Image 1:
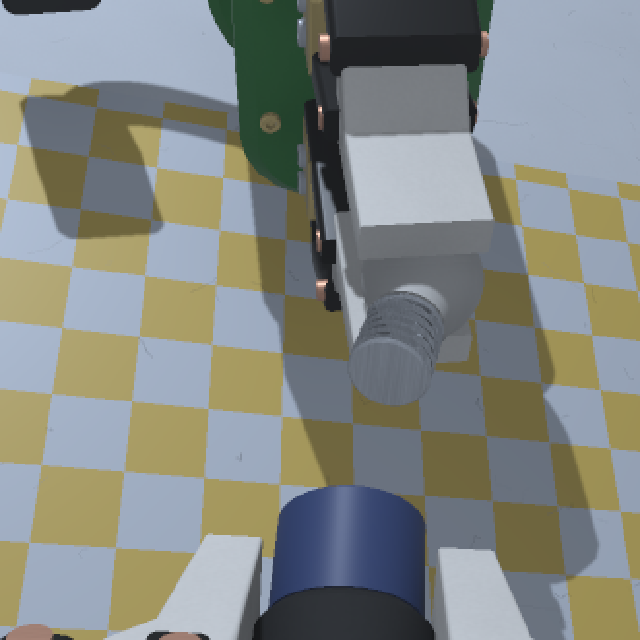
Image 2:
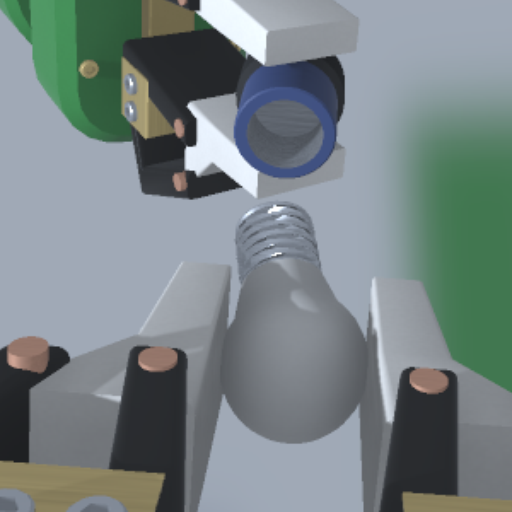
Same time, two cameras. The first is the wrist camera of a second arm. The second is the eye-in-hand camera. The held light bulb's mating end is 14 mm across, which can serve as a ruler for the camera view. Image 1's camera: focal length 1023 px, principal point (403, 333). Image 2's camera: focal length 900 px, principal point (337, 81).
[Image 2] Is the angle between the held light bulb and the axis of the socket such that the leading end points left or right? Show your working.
Leading end at (273, 227)
30 mm back along its center line: (295, 371)
If it were straight, that would be at (257, 341)
The difference has a component of 42.8 px right
At about 6.8 px/mm, that's 42.8 / 6.8 = 6.3 mm
Its tail end leans asin(6.3 / 30) = 12° that way, so its leading end points left
Answer: left
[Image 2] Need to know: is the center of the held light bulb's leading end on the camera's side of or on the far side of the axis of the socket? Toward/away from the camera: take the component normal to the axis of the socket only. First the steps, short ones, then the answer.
Image 2: leading end at (273, 227), socket at (285, 134)
Image 1: leading end at (387, 375), socket at (352, 523)
Let g be the gap along the axis, d the offset away from image 2's camera, and s the offset to the right in image 2
s ≈ 0.4 mm
In image 2 it looks 16.4 mm out along the axis: 0.46 g + 0.89 d = 16.4
In image 1 it looks 23.7 mm out along the axis: 0.86 g + 0.03 d - 0.51 s = 23.7
Solving: g = 27.7 mm, d = 4.1 mm
Answer: far side
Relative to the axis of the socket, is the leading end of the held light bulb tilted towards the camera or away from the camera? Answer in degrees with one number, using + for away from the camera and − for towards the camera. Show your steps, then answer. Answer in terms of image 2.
Leading end at (273, 227)
30 mm back along its center line: (295, 371)
If it were straight, that would be at (257, 341)
The difference has a component of 30.0 px away from the camera
At about 5.38 px/mm, that's 30.0 / 5.38 = 5.6 mm
Its tail end leans asin(5.6 / 30) = 11° that way, so its leading end points towards the camera
Answer: -11
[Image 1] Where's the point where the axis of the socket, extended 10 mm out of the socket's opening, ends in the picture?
(355, 464)
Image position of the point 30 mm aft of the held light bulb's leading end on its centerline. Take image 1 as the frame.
(423, 275)
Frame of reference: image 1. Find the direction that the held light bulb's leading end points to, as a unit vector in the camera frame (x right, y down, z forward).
[-0.21, 0.58, -0.79]
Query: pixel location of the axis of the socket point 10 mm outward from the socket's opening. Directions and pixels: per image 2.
(281, 158)
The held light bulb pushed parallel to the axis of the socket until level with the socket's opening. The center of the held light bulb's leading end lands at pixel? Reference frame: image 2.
(284, 152)
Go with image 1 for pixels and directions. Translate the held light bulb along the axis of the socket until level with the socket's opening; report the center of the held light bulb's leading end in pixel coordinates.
(381, 525)
